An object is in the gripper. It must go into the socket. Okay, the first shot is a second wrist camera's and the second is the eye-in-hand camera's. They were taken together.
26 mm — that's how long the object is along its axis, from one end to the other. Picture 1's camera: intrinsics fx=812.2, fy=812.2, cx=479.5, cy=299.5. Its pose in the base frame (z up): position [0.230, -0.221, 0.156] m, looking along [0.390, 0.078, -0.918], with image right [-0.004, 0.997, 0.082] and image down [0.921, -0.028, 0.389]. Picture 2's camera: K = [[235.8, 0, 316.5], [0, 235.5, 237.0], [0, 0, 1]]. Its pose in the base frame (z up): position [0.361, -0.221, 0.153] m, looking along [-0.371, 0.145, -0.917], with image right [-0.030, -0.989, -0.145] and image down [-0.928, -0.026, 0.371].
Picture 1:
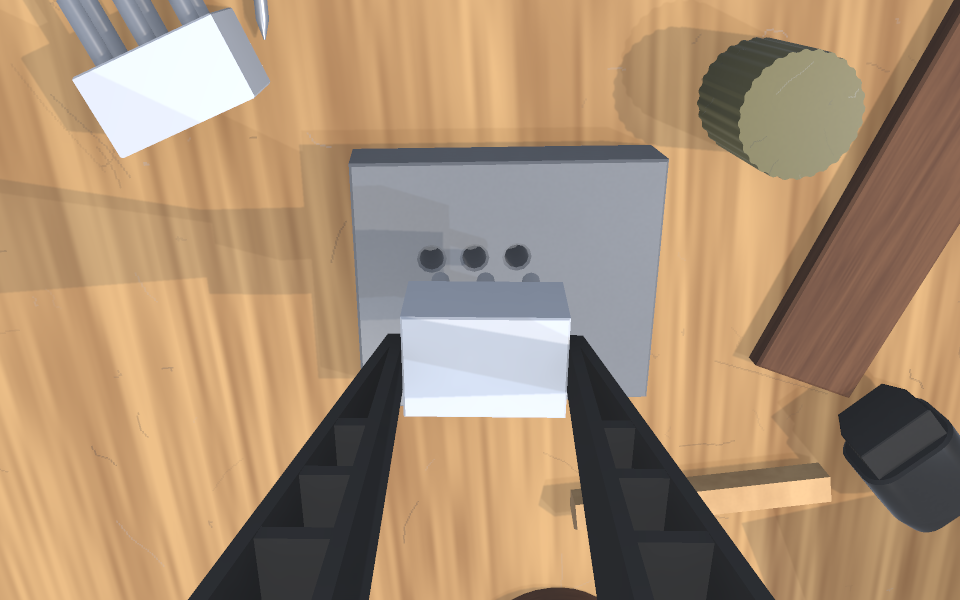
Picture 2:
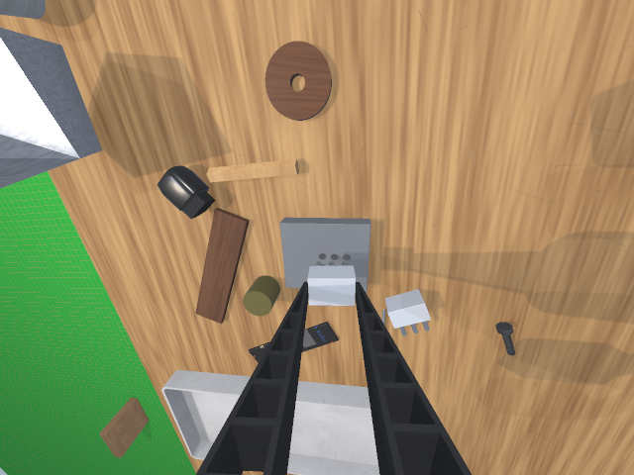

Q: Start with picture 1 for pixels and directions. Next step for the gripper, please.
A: Tilt the object's rear end 5.3° right, pivoting on its leading end. Move the object 1 mm left and 1 mm to the near side. Then push it straight in.
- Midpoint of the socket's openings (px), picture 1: [474, 277]
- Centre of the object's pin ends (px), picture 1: [485, 301]
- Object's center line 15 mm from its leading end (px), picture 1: [485, 338]
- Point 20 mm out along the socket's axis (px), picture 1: [483, 321]
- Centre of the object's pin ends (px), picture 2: [331, 269]
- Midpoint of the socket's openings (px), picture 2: [334, 262]
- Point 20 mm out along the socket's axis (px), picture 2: [332, 278]
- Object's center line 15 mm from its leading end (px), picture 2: [331, 282]
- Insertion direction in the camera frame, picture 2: [0.14, -0.37, 0.92]
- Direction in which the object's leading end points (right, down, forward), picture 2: [0.05, -0.36, 0.93]
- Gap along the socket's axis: 10 mm
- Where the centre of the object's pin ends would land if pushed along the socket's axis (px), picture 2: [332, 261]
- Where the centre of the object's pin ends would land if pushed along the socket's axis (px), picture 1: [480, 280]
